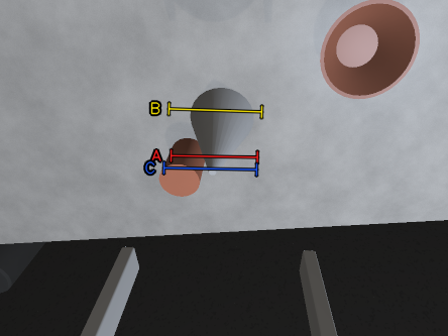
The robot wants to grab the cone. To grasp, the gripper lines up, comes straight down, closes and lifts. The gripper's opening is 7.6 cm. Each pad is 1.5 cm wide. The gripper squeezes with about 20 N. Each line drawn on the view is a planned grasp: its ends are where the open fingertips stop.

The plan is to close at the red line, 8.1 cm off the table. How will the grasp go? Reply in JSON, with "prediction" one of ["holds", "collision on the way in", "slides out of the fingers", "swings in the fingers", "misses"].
{"prediction": "holds"}
